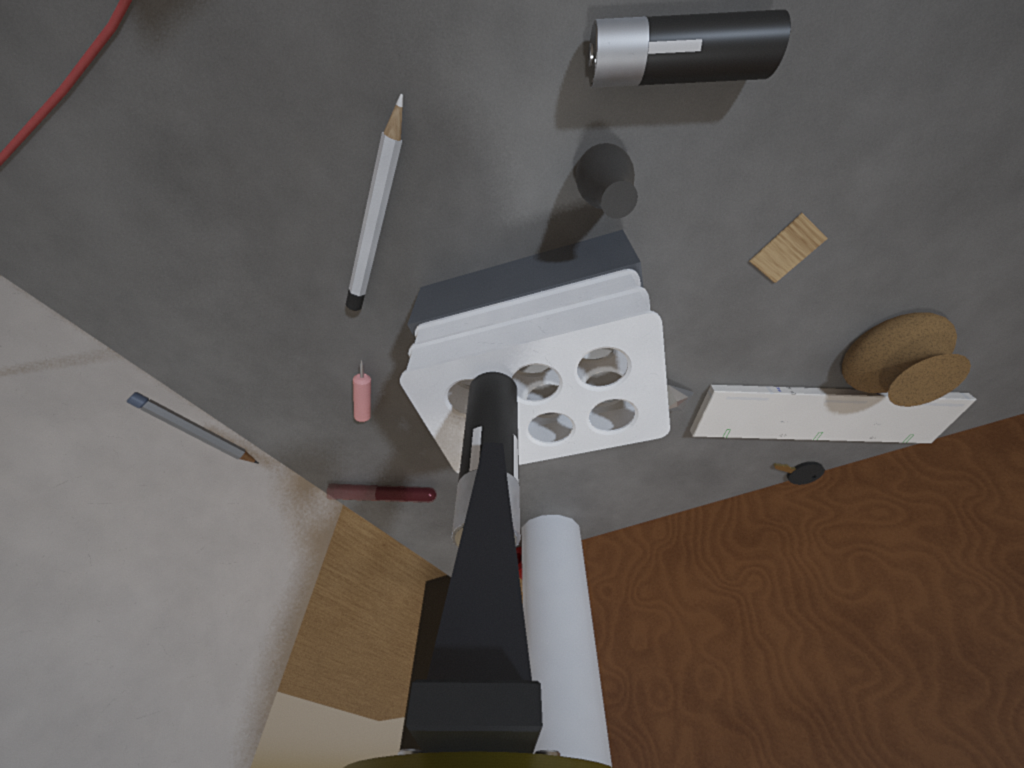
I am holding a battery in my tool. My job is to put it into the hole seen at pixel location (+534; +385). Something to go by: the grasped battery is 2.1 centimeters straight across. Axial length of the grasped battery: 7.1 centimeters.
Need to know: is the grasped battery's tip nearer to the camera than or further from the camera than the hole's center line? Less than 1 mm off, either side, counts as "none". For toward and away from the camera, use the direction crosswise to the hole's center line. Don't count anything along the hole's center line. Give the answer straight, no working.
none
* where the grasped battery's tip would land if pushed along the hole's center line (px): (493,384)
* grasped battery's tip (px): (493,390)

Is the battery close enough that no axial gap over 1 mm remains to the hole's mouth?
no
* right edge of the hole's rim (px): (559,384)
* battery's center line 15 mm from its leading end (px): (492,414)
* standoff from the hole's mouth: 3.5 mm
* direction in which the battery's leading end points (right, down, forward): [0.00, -0.64, 0.77]
